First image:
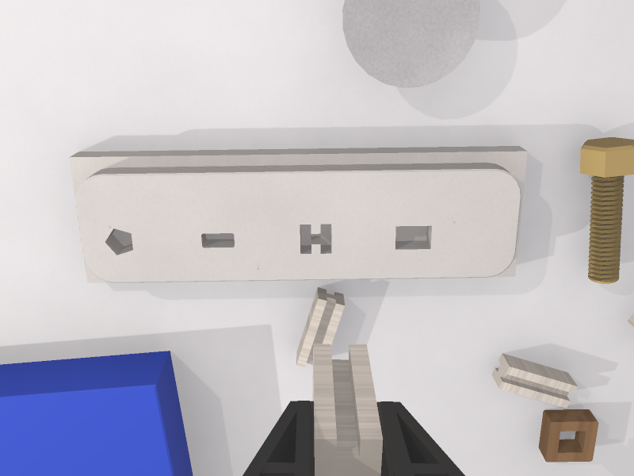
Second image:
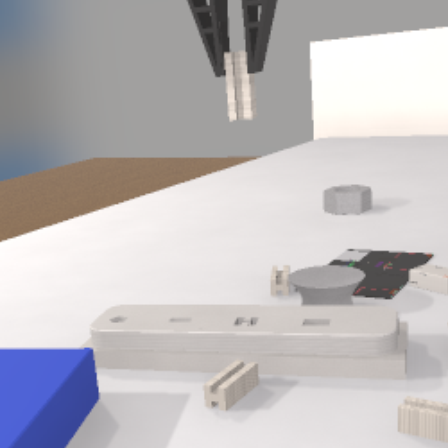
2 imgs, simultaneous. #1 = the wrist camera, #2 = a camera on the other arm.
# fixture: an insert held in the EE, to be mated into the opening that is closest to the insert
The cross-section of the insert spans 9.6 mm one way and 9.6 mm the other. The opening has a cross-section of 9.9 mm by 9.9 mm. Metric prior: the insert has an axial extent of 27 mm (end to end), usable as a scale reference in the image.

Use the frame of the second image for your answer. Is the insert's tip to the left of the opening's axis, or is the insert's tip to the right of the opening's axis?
Right
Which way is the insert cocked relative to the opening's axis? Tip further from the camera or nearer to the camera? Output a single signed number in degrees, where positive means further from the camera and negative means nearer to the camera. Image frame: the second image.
0
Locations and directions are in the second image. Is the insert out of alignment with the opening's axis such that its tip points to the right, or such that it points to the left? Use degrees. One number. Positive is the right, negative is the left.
0
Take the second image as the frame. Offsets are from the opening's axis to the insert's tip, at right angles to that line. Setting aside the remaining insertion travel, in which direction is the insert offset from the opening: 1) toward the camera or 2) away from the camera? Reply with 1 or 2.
2
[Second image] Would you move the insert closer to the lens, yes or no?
Yes
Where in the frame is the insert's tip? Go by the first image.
[339, 367]
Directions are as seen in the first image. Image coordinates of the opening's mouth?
[315, 239]
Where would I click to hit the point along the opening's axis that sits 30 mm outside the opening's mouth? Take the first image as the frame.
[316, 276]
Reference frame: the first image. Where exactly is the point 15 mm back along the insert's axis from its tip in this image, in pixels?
[343, 416]
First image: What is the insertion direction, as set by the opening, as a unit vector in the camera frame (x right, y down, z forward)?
[-0.01, -0.33, 0.94]
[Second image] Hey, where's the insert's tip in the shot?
[243, 118]
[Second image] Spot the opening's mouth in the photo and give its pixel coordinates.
[246, 320]
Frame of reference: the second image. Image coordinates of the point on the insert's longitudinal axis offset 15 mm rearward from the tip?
[240, 81]
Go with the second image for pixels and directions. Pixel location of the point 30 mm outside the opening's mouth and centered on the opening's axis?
[241, 256]
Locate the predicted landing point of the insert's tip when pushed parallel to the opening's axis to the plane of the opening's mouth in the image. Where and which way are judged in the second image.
[257, 315]
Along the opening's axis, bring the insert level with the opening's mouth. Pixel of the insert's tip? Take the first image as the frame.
[327, 219]
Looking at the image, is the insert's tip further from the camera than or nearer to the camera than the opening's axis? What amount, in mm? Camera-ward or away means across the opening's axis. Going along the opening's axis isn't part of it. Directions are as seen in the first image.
6.4 mm nearer
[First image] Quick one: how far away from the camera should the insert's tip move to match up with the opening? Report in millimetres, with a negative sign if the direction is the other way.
6.4
